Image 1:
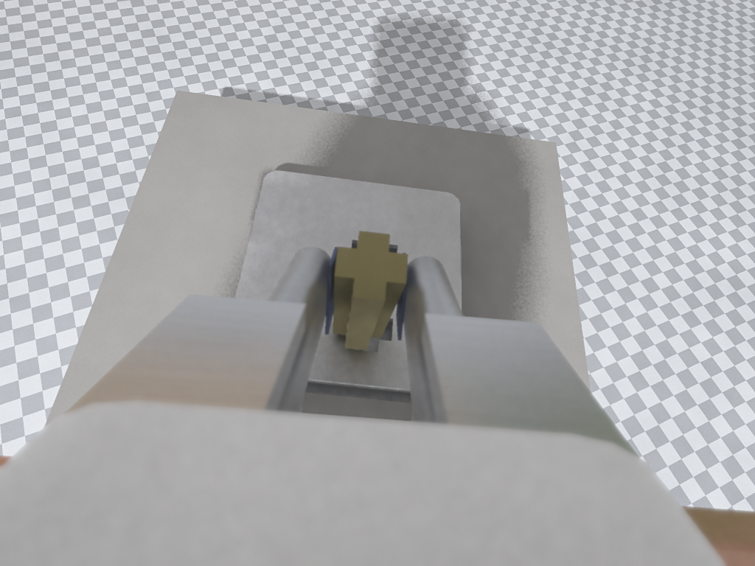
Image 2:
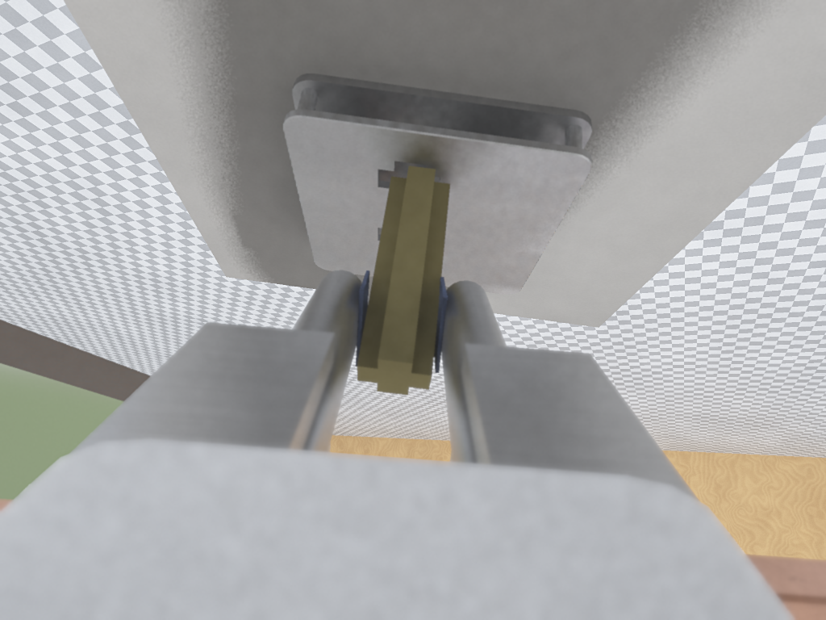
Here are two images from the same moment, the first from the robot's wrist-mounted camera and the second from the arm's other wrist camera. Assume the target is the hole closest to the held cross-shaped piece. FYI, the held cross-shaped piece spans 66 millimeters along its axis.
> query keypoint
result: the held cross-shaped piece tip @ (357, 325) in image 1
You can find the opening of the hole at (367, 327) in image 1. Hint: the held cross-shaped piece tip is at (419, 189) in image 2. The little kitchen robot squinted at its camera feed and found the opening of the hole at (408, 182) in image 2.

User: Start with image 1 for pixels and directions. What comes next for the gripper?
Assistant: Tilt the held cross-shaped piece's rear end 10 degrees away from the camera, pivoting on its leading end. Move the held cross-shaped piece 3.8 mm right and 1.5 mm away from the camera. Then slide it straight in.
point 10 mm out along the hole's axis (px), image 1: (369, 316)
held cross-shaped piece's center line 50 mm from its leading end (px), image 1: (367, 284)
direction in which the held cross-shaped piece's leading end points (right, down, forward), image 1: [-0.09, 0.32, 0.94]
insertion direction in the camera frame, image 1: [-0.11, 0.48, 0.87]
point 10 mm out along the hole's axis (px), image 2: (404, 208)
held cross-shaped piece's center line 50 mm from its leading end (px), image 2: (401, 324)
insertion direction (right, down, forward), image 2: [0.12, -0.91, 0.39]
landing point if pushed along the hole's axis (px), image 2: (420, 182)
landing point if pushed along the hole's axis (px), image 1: (357, 328)
